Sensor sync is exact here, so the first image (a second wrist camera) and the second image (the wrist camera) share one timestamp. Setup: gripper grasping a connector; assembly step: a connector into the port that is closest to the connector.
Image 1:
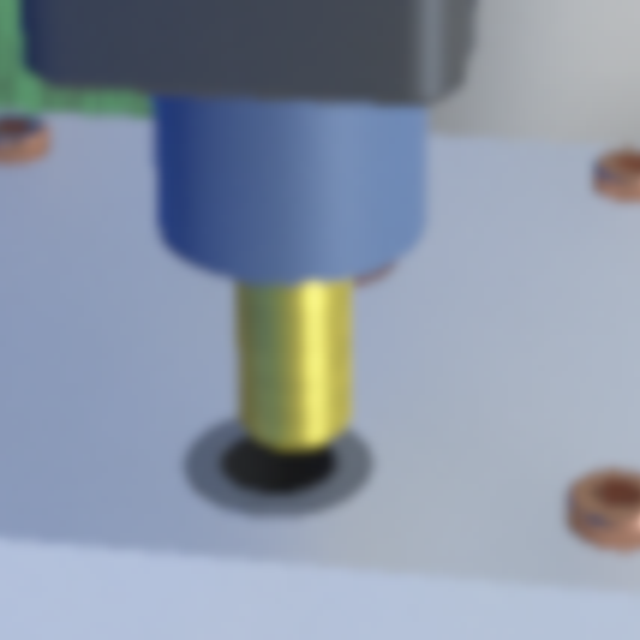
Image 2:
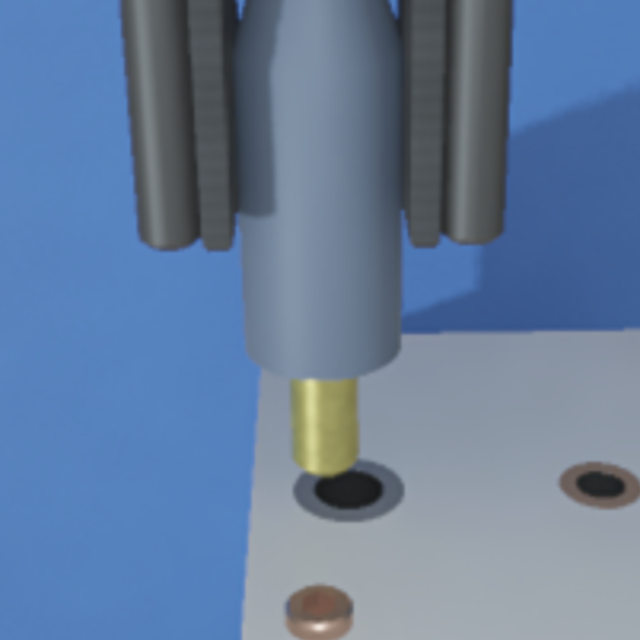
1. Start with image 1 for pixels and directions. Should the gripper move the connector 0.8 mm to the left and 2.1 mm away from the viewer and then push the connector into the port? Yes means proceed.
Yes. It's already straight, so go ahead.
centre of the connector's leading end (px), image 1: [295, 426]
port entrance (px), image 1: [278, 462]
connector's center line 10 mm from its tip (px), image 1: [291, 239]
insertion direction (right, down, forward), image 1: [0.01, 0.91, 0.41]
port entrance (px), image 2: [348, 489]
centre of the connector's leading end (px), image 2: [325, 463]
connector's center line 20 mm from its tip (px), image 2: [321, 236]
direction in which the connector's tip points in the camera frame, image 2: [0.02, 0.91, 0.41]
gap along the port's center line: 3.4 mm
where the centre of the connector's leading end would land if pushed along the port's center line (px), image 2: [326, 497]
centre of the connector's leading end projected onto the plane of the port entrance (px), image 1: [296, 486]
